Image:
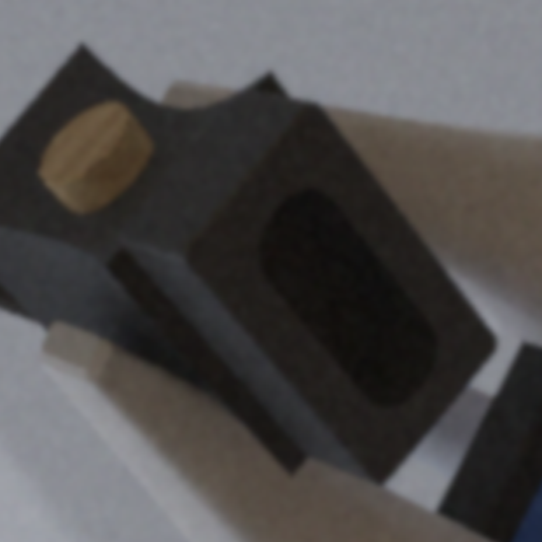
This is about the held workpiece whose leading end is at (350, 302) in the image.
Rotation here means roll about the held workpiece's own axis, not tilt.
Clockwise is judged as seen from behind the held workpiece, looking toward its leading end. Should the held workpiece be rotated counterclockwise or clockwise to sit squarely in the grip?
Clockwise
